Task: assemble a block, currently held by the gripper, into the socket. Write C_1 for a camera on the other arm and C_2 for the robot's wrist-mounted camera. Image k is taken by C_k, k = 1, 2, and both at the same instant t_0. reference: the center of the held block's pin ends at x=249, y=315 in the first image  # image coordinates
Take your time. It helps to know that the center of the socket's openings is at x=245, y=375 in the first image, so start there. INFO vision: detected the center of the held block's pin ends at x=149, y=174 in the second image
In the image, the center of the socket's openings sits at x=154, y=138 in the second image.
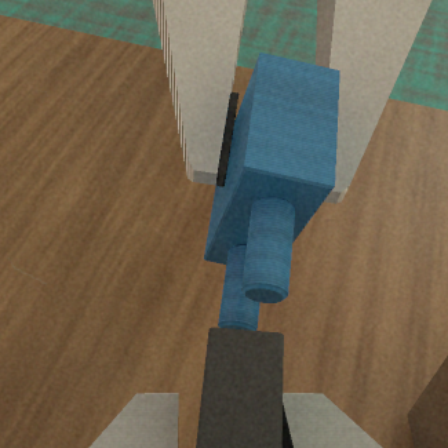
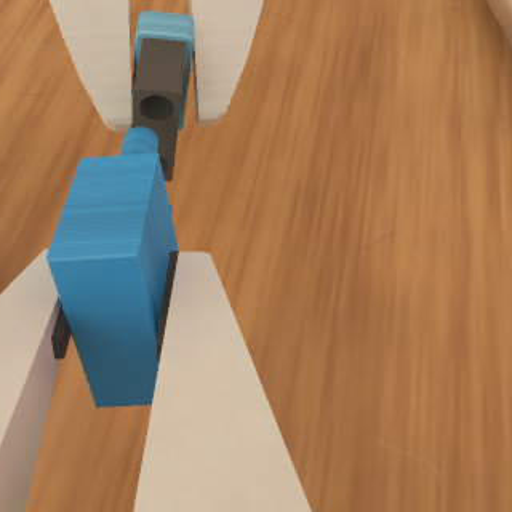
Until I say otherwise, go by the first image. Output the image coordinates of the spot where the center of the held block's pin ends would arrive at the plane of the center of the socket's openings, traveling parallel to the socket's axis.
x=245, y=375
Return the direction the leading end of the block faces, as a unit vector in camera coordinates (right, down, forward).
[-0.17, 0.85, -0.51]
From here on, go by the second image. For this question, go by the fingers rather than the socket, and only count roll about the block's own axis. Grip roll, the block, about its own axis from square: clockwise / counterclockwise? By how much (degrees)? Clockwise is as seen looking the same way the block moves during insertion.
7 degrees counterclockwise
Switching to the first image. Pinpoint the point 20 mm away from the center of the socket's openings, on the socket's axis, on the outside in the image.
x=252, y=261
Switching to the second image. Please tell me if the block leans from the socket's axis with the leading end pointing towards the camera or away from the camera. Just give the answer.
away
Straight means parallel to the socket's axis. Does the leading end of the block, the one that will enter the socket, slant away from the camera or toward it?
away
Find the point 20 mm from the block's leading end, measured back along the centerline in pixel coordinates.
x=133, y=249
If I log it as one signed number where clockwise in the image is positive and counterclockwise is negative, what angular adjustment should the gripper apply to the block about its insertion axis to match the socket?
14°
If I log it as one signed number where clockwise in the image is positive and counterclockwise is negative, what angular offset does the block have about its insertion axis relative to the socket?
-14°
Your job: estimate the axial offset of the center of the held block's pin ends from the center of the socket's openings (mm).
10
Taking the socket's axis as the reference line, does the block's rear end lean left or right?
left
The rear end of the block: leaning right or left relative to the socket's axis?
left
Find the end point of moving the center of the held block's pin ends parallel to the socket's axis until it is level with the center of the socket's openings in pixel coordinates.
x=153, y=138
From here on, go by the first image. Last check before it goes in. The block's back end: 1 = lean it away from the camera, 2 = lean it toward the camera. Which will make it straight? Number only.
1
